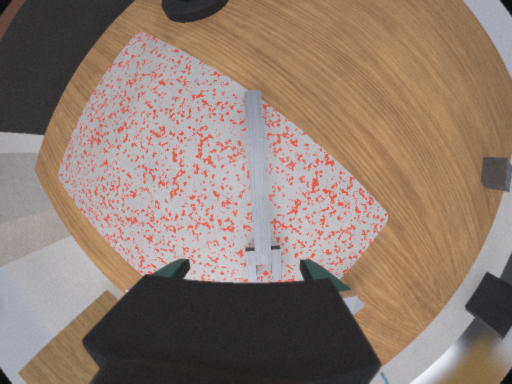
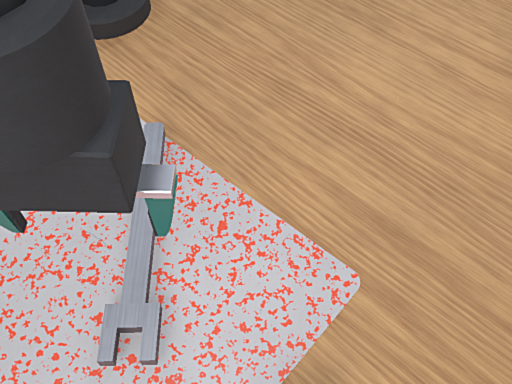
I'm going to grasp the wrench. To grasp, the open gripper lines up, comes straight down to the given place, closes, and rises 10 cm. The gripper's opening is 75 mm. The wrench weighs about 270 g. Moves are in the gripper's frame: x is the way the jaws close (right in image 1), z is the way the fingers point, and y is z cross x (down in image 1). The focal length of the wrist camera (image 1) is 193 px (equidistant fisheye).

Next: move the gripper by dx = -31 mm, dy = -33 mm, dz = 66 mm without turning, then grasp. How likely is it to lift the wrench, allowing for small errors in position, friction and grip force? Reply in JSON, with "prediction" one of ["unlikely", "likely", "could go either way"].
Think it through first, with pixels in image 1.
Open fingertips: (180, 201) and (254, 200)
Their height above the table: 7 mm
Way in: a finger hits the wrench at (255, 204).
Answer: {"prediction": "unlikely"}

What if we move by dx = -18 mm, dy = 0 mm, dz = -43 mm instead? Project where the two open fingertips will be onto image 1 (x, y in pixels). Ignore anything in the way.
(137, 294) and (279, 307)

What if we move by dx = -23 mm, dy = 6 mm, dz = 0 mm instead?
(163, 268) and (265, 273)

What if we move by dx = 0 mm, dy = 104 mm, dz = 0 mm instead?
(209, 352) and (288, 353)

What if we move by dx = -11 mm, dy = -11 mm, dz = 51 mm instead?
(195, 226) and (277, 226)

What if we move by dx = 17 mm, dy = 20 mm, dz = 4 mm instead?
(217, 285) and (318, 282)

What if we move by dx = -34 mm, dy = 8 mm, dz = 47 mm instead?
(174, 246) and (251, 249)

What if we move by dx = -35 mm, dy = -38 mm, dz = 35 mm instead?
(161, 200) and (247, 200)

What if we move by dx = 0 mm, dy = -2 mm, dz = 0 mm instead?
(189, 261) and (299, 261)
